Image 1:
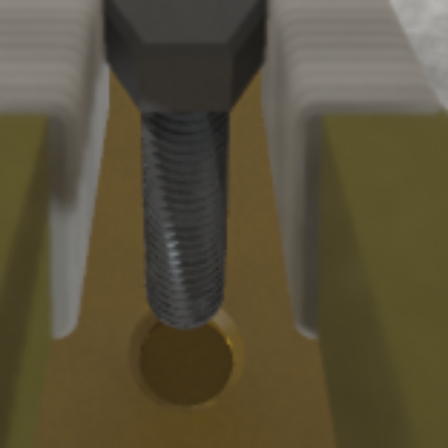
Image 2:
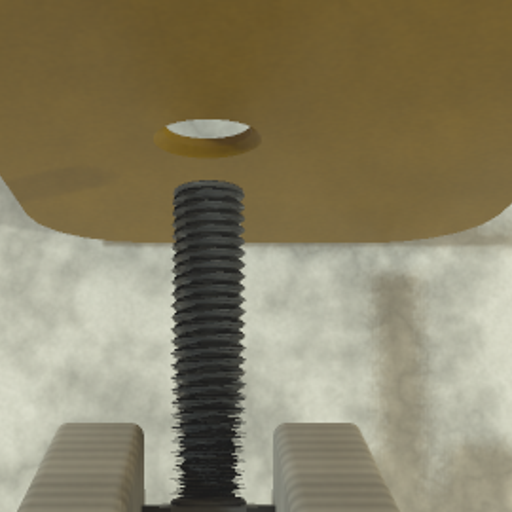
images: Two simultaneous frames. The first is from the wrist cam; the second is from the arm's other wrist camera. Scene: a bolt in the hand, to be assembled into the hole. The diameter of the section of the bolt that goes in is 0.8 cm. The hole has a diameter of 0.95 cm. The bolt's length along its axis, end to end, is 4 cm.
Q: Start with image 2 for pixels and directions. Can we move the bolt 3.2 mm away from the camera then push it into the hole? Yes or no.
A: No. That move goes the wrong way. Shift the bolt 3.2 mm toward the camera. Then guide it straight in.
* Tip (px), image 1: [185, 293]
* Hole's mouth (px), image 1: [186, 351]
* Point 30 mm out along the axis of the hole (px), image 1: [186, 147]
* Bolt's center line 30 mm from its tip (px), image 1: [185, 80]
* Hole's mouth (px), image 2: [207, 139]
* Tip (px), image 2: [208, 190]
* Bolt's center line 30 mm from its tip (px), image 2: [208, 472]
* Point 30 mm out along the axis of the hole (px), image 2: [207, 424]
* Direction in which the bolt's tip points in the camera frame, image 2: [0.00, -0.97, 0.22]
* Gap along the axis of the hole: 4.6 mm
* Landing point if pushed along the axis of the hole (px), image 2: [208, 150]
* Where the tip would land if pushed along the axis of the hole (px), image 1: [185, 320]
